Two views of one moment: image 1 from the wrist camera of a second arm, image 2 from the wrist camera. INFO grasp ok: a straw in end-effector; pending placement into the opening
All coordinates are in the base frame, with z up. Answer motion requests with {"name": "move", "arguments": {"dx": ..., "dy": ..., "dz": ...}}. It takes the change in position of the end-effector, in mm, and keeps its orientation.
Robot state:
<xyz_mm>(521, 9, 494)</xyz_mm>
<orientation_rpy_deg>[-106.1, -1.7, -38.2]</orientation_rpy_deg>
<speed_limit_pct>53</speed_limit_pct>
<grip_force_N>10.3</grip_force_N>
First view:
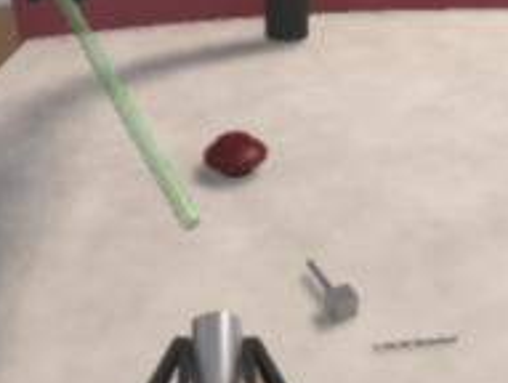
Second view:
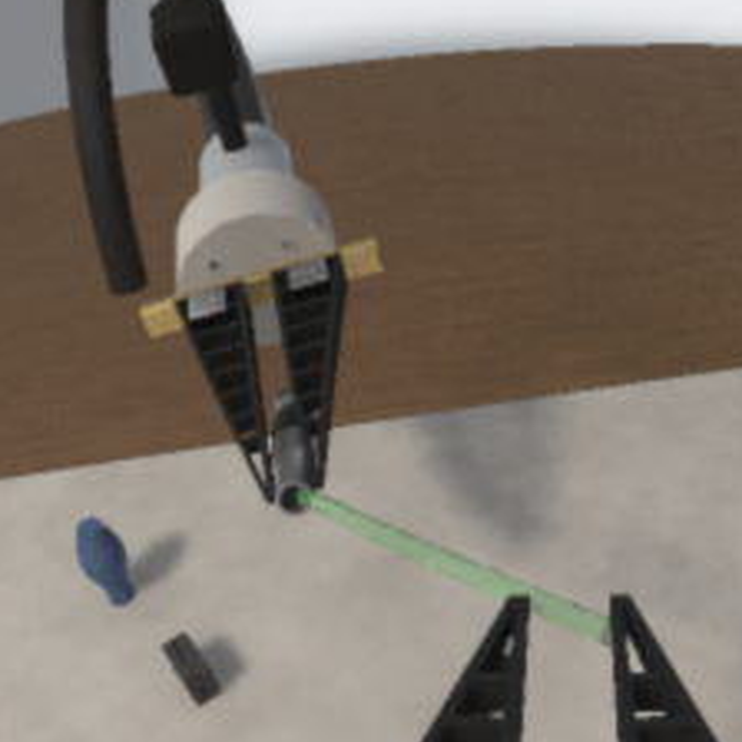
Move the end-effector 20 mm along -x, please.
{"name": "move", "arguments": {"dx": -20, "dy": 0, "dz": 0}}
